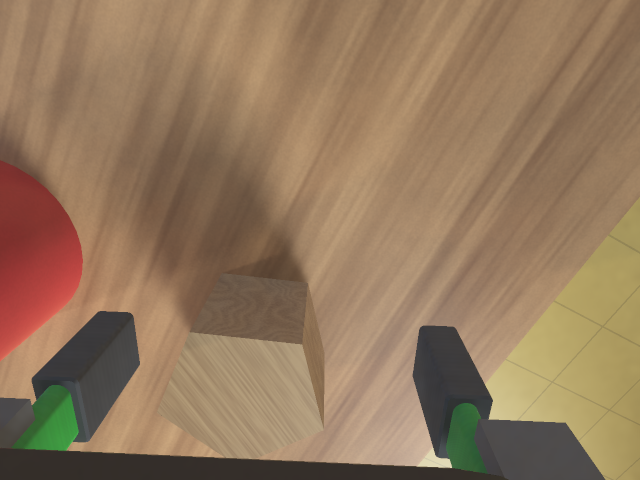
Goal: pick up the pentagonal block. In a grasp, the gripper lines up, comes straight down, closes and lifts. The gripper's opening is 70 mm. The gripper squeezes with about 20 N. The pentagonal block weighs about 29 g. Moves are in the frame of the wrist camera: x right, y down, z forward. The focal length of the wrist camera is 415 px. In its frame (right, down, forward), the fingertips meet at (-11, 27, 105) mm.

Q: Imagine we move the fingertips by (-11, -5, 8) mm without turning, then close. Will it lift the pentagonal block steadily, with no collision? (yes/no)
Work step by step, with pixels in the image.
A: Open fingertips: (111, 315) and (369, 326)
Their height above the table: 26 mm
Way in: clear.
The fingers overlap it by 8 mm from their tips.
Width at the pads: 32 mm
Once gripped, the pads press on it about 20° from head-on.
Weight: about 29 g
Center of mass: (252, 359), 17 mm horizontally from the middle of where it's gripped
The pads can hold that.
Answer: yes

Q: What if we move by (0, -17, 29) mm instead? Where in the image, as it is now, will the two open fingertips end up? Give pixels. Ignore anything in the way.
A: (176, 264) and (394, 274)

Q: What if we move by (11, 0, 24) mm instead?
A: (205, 321) and (431, 331)
